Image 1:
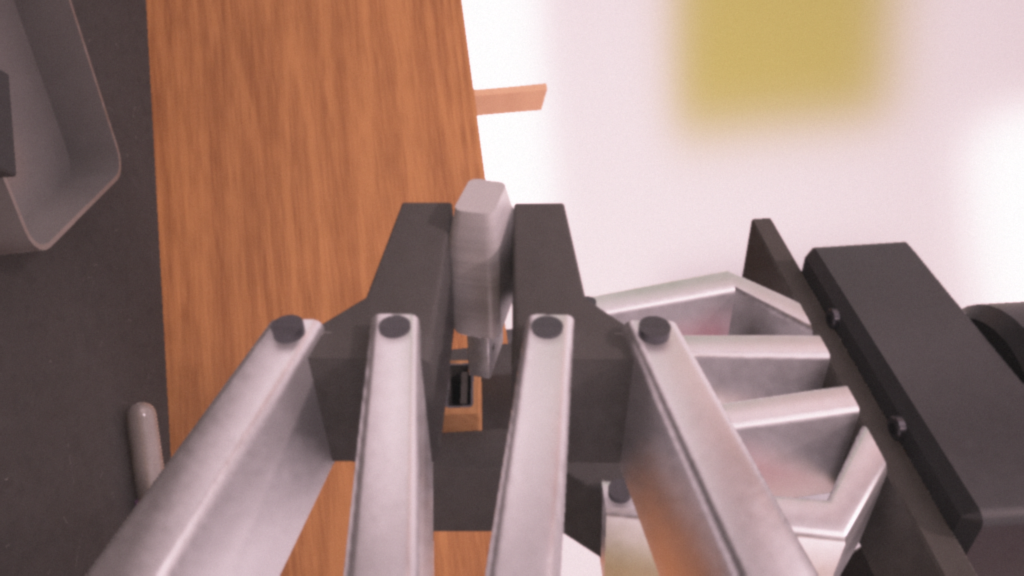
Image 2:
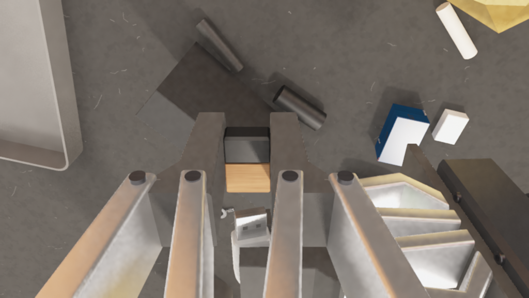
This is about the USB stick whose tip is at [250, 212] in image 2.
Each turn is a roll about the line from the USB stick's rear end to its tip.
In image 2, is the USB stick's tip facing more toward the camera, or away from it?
Toward

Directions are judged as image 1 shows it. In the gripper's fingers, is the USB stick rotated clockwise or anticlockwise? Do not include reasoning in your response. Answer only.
Clockwise

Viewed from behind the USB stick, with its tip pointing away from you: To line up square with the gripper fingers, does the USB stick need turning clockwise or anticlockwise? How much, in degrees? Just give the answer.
Anticlockwise, 12°

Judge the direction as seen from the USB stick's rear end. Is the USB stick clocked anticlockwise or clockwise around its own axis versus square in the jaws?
Clockwise
